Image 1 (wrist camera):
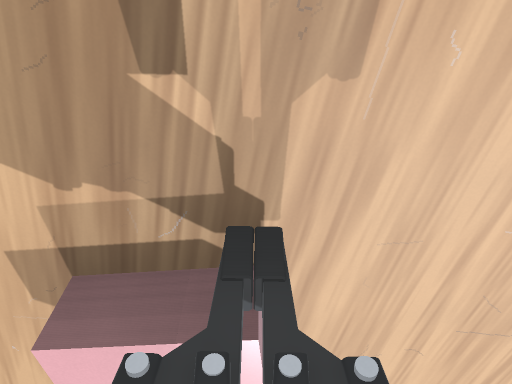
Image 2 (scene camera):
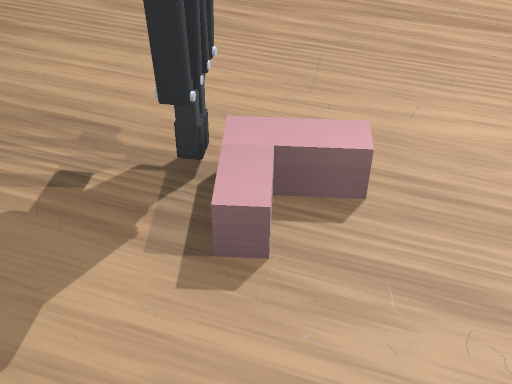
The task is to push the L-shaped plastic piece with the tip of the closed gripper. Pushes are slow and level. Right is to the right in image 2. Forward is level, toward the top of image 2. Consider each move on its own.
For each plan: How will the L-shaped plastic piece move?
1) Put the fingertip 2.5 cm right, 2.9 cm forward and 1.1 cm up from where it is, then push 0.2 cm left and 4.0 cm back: It slides, and turns counterclockwise by about 20° (seen from above).
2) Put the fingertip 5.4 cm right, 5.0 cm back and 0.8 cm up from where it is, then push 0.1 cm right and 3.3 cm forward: It slides, and turns counterclockwise by about 15° (seen from above).
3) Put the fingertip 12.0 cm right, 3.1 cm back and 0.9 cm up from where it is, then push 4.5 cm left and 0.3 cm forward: It slides along with almost no turn.
